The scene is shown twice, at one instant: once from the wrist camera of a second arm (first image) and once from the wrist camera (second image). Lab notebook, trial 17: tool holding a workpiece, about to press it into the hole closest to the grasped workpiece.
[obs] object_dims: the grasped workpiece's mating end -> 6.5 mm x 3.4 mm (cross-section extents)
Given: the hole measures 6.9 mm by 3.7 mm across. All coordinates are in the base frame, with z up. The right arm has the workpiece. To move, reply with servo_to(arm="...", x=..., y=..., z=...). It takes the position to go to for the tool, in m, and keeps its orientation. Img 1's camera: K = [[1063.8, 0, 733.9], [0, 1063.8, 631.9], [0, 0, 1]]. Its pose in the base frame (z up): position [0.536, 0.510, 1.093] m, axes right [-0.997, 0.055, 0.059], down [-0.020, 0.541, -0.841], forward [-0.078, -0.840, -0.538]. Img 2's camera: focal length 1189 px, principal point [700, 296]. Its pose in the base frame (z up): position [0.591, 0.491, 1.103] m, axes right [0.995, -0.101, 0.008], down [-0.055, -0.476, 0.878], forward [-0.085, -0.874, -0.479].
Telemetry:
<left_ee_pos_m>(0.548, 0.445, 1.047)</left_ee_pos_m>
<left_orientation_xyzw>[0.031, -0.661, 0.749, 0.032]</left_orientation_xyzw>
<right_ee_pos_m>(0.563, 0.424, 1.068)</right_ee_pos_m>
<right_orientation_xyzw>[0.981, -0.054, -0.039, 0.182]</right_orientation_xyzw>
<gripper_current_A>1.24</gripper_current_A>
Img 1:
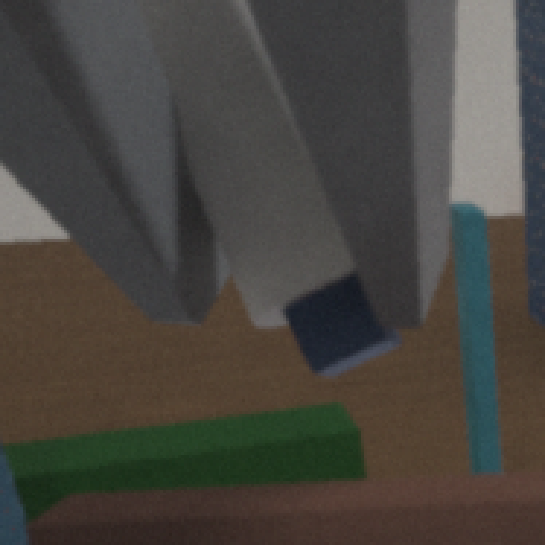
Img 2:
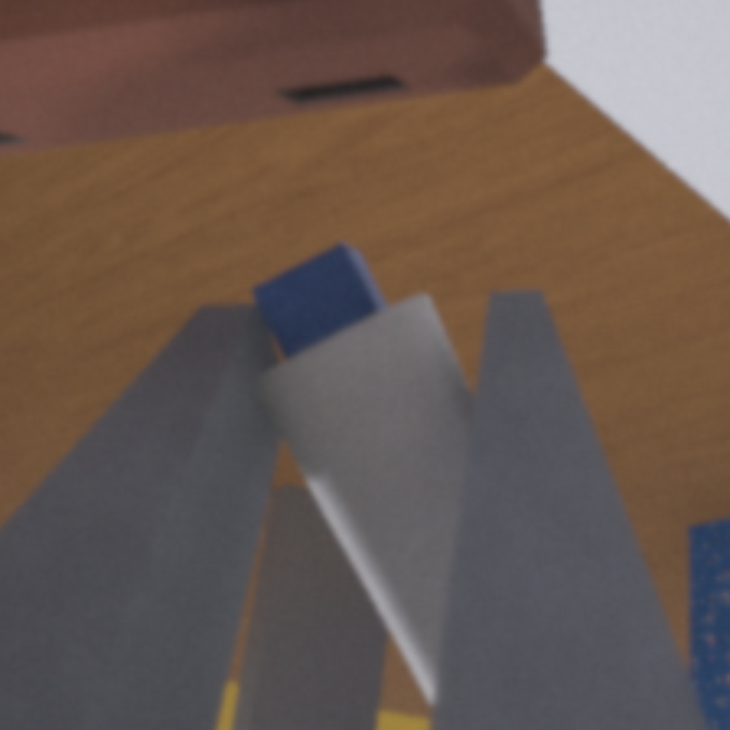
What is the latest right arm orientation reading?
[0.981, -0.054, -0.039, 0.182]
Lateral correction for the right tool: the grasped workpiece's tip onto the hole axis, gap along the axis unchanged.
servo_to(arm="right", x=0.568, y=0.427, z=1.069)
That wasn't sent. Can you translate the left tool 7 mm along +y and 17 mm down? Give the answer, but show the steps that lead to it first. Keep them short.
Now at (0.548, 0.445, 1.047)
Move by (0.000, 0.007, -0.017)
x: 0.548 + 0.000 = 0.548
y: 0.445 + 0.007 = 0.452
z: 1.047 - 0.017 = 1.030
Answer: servo_to(arm="left", x=0.548, y=0.452, z=1.030)
